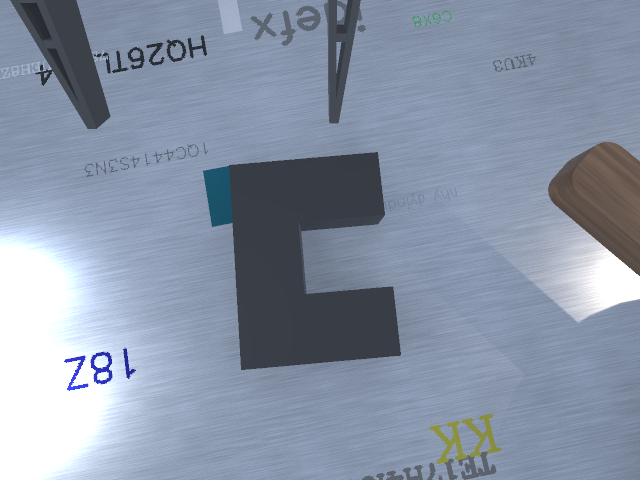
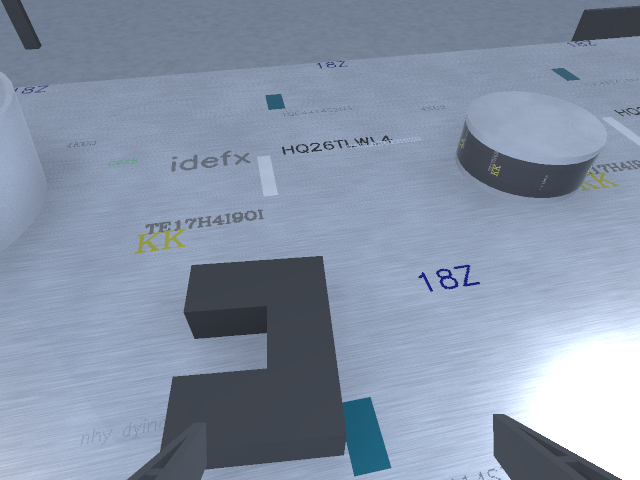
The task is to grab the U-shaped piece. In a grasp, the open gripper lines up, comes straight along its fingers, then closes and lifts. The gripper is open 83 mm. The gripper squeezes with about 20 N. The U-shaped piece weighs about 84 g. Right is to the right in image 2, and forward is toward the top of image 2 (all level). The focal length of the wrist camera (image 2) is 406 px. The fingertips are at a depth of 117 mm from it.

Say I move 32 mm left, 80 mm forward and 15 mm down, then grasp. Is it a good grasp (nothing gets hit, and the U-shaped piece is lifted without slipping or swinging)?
No.

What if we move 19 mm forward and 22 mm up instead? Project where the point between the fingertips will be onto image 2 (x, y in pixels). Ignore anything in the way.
[351, 340]
